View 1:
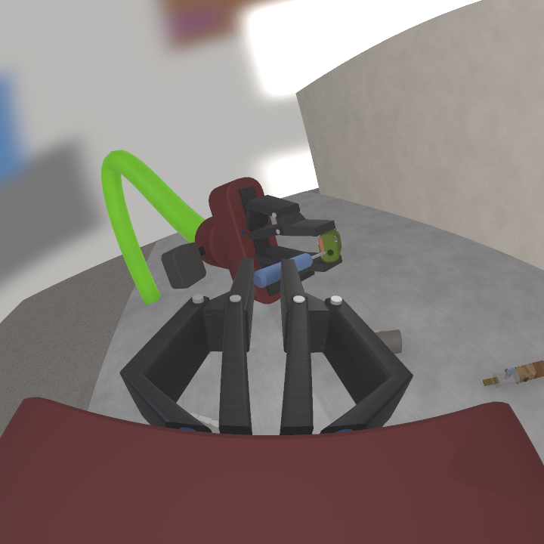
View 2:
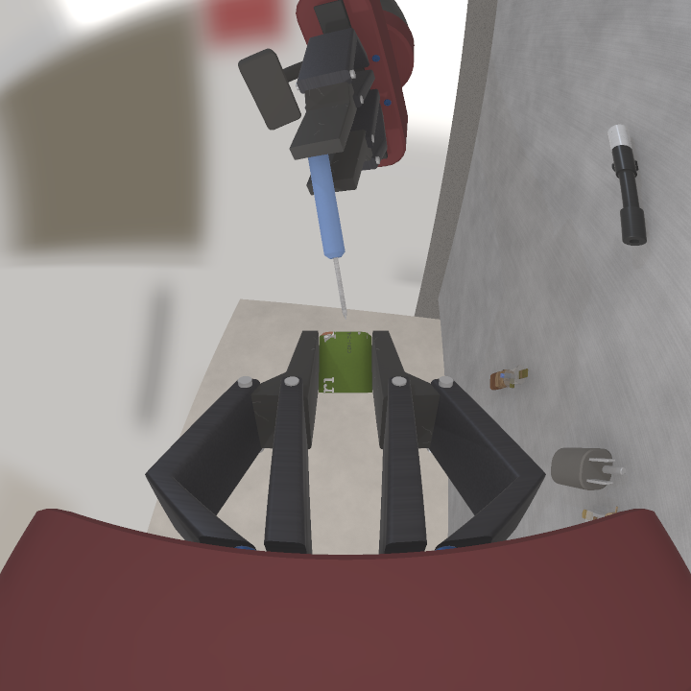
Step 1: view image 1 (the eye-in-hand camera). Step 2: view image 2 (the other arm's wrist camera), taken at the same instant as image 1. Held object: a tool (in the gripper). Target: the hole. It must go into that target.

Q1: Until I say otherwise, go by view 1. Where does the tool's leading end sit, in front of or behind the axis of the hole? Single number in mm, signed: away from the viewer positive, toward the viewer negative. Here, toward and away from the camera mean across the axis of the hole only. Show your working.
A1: View 1: tip at (326, 252), hole at (330, 252)
View 2: tip at (345, 319), hole at (352, 334)
Let g be the gap along the axis, d the offset away from view 1's camera, and s the offset to the right in view 1
s ≈ -3.3 mm
In view 1 it looks 0.6 mm out along the axis: 0.33 g + 0.94 d + 0.02 s = 0.6
In view 2 it looks 6.5 mm out along the axis: 0.98 g + 0.09 d - 0.15 s = 6.5
Solving: g = 6.3 mm, d = -1.5 mm
Final answer: -1.5
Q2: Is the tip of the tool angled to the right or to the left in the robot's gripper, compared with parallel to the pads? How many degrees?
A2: right, 38 degrees
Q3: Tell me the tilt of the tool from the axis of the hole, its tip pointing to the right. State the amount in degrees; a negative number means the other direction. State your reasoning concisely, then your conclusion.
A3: Tip at (326, 252)
50 mm back along its center line: (289, 267)
If it were straight, that would be at (315, 278)
The difference has a component of 28.4 px to the left
At about 1.69 px/mm, that's 28.4 / 1.69 = 16.8 mm
Its back end leans asin(16.8 / 50) = 20° that way, so its tip points to the right
Final answer: 20
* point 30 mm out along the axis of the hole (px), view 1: (325, 266)
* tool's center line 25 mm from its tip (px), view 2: (336, 263)
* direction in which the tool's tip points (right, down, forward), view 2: [0.16, 0.97, 0.15]
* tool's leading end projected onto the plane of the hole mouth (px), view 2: (345, 333)
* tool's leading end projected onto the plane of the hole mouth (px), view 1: (327, 249)
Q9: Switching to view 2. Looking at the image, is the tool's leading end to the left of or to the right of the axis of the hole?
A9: left
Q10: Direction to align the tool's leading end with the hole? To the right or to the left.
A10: right
